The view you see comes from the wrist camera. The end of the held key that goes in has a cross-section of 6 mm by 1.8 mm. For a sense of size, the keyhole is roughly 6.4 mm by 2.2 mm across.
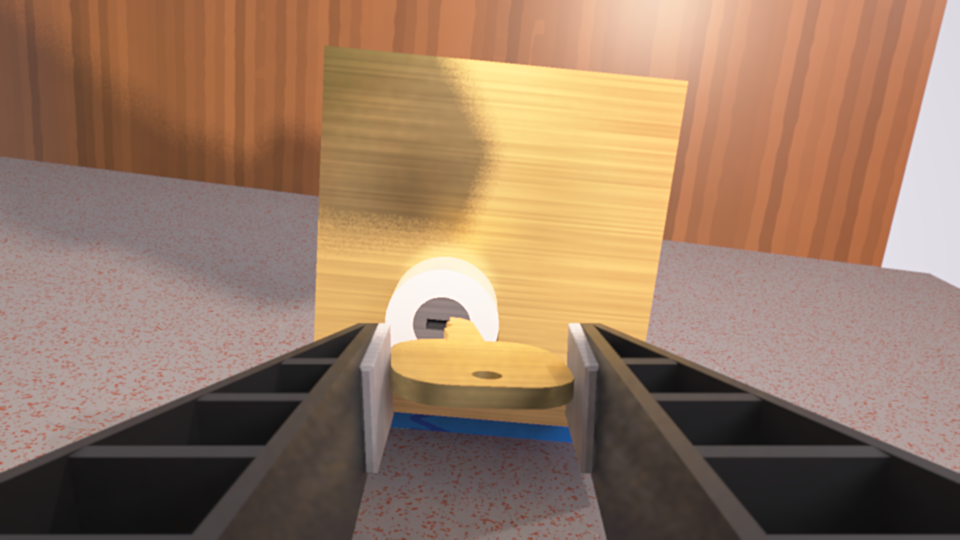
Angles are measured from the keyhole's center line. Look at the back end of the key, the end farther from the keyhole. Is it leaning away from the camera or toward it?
Toward it
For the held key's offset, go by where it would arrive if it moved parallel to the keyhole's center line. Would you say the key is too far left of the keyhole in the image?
No
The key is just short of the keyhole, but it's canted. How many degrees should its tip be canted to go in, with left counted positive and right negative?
-7°
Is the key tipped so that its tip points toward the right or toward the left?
Its tip points toward the left.
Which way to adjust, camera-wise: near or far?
Far.
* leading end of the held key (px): (454, 322)
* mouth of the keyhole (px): (441, 324)
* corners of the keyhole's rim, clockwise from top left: (426, 318), (458, 321), (457, 331), (425, 328)
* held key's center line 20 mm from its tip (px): (467, 348)
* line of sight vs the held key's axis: 13 degrees
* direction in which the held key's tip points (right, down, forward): [-0.14, -0.13, 0.98]
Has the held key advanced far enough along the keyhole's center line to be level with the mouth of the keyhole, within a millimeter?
no
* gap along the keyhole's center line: 12.2 mm
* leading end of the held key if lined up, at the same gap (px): (438, 345)
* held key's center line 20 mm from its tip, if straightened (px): (449, 362)
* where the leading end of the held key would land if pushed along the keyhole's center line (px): (456, 303)
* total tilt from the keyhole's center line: 10 degrees
